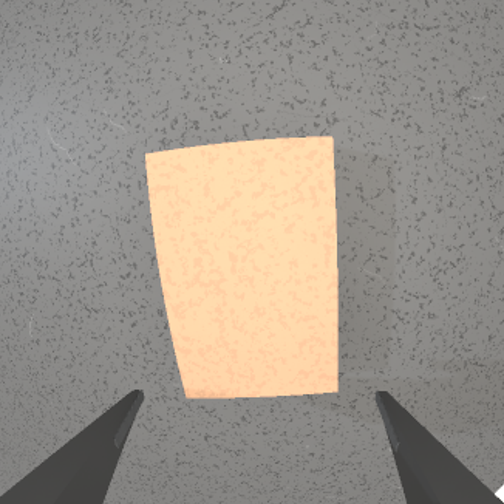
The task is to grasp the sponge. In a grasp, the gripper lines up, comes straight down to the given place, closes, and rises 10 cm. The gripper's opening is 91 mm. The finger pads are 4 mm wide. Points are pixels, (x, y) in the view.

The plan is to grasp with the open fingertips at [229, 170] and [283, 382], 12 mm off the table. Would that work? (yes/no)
no
